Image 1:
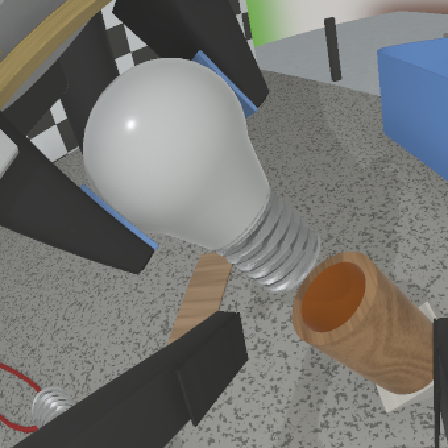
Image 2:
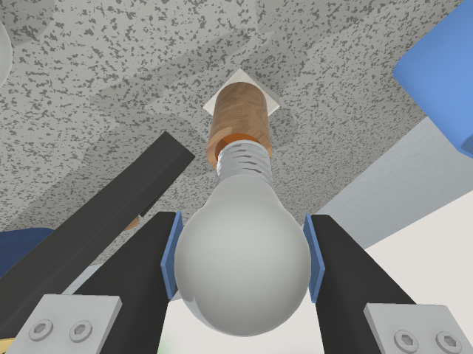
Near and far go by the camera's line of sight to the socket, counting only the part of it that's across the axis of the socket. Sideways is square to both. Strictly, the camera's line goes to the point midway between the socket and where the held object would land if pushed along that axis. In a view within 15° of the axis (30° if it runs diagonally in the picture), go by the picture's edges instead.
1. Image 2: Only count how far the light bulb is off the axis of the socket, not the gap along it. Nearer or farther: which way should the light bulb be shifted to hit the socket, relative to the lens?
Farther
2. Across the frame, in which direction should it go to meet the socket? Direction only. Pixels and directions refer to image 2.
left
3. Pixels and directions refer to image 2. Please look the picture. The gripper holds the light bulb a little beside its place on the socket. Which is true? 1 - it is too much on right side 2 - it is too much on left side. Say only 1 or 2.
1
